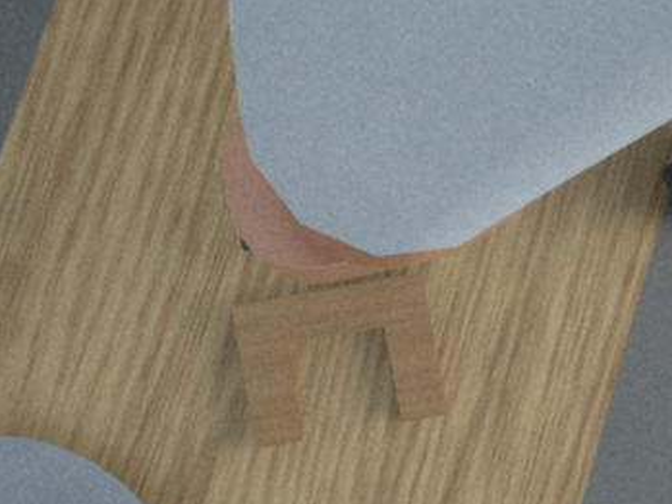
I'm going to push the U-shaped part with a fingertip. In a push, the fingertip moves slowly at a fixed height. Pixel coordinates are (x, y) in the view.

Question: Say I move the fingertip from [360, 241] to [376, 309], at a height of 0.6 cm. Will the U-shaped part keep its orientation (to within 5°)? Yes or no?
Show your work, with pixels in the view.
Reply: In the view, it goes mostly down.
The center of mass is at [337, 347].
The push's line passes right of the center of mass.
Pushing down, right of the center of mass, turns it clockwise.
Answer: No
